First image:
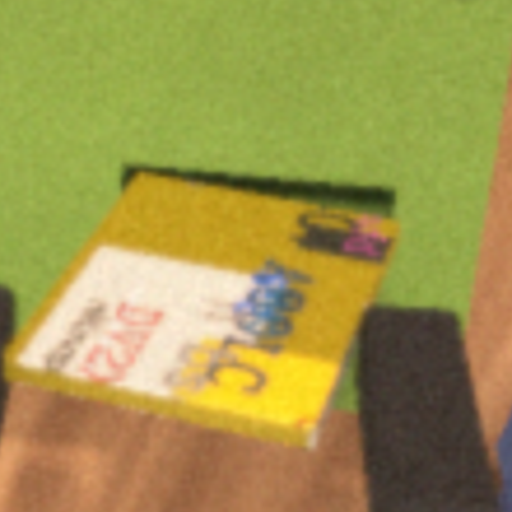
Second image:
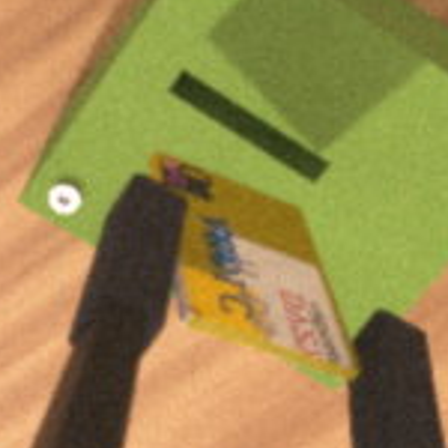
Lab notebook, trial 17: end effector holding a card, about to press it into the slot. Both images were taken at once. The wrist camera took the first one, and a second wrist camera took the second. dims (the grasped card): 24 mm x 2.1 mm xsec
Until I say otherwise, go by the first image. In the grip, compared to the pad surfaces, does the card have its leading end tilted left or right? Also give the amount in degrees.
Right, 16°
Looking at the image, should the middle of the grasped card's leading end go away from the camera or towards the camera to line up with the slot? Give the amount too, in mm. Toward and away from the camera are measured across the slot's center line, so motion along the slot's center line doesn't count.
Away, 5 mm
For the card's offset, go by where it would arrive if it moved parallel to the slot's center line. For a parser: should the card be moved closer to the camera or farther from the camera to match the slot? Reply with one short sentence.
It should be moved farther from the camera.
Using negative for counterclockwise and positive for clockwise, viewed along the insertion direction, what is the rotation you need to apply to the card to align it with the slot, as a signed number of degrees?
+3°
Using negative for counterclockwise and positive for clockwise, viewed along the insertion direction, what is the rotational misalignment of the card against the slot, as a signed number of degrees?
-3°
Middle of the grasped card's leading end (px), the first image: (266, 205)
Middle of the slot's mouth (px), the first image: (257, 195)
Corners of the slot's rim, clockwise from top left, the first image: (123, 163), (396, 188), (391, 227), (119, 202)
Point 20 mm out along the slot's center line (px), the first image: (260, 308)
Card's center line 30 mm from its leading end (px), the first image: (161, 388)
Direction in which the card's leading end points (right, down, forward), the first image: [0.32, -0.35, 0.88]
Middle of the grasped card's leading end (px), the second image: (226, 184)
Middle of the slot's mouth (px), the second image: (249, 127)
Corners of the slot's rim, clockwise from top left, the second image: (183, 69), (330, 163), (314, 184), (167, 90)
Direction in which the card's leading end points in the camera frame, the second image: [-0.18, -0.50, 0.85]
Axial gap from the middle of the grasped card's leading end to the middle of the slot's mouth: 10 mm
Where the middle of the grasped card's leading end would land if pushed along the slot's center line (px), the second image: (230, 150)
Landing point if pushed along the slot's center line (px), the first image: (264, 152)
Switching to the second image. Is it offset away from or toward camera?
Away
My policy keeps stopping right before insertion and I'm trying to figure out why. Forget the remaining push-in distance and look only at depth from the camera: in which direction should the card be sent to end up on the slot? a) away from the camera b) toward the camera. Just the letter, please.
b
